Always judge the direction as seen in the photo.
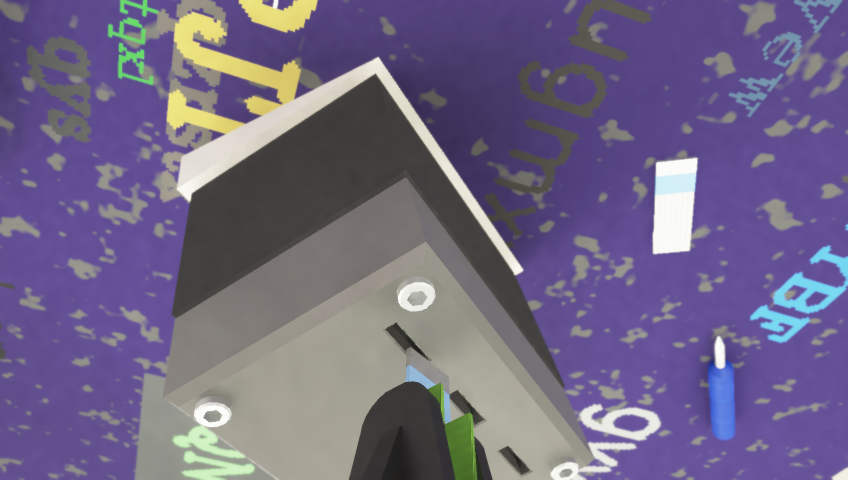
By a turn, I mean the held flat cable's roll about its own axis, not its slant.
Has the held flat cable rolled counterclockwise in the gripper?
yes
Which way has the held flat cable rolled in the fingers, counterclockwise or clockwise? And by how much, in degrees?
counterclockwise, 8°
